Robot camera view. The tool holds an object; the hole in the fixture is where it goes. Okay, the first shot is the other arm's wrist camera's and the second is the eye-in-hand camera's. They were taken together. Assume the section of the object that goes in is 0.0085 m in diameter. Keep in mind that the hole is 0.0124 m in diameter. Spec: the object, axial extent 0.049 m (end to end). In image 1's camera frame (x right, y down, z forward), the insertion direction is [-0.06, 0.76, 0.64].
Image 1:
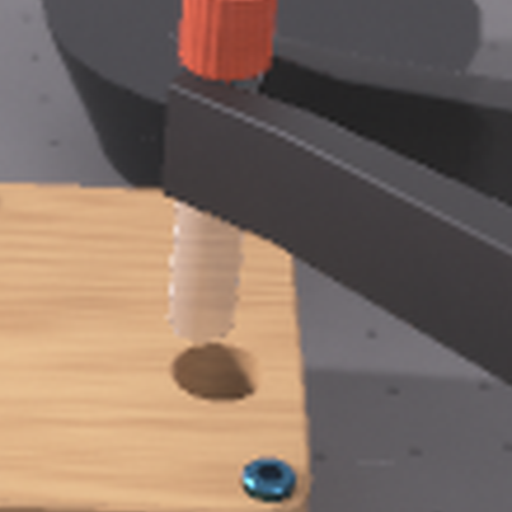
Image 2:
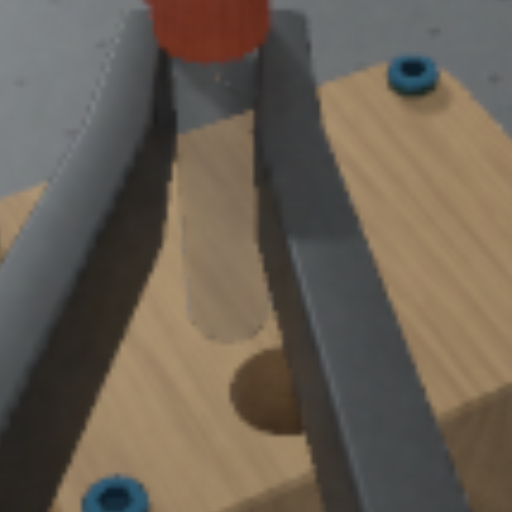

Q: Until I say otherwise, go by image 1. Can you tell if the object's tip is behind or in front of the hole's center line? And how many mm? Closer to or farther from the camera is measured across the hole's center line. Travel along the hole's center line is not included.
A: In front, 5.1 mm

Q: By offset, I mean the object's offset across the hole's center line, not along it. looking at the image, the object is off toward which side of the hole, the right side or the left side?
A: the left side

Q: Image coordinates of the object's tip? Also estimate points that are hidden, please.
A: [200, 324]

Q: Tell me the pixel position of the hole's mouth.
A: [218, 372]

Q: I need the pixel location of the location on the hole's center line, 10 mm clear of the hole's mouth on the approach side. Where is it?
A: [224, 310]

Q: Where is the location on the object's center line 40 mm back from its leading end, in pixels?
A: [226, 45]

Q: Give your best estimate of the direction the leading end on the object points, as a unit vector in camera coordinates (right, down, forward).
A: [-0.06, 0.76, 0.64]

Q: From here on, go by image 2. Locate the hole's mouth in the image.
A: [287, 389]

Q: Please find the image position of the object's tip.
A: [229, 315]

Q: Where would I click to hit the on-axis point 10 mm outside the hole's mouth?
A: [285, 327]

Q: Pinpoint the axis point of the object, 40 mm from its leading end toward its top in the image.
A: [211, 12]

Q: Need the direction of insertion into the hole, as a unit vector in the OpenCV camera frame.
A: [0.00, 0.76, 0.65]

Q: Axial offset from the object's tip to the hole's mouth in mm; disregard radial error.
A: 11.2 mm

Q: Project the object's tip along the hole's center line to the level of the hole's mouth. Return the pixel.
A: [233, 386]

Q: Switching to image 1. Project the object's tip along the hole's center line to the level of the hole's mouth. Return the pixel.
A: [194, 394]

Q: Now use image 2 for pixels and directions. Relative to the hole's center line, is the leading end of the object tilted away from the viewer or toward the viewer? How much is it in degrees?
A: 0.0 degrees
